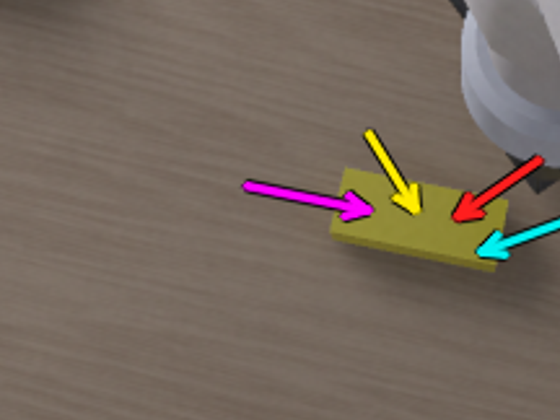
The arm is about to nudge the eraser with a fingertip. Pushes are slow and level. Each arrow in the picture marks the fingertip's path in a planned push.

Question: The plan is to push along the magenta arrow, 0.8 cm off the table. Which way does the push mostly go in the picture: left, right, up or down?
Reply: right

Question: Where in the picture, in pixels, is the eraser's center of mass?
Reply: (419, 220)

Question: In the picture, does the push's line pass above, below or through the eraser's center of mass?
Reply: Through it

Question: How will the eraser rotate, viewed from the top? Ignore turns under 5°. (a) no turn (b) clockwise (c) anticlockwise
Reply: a
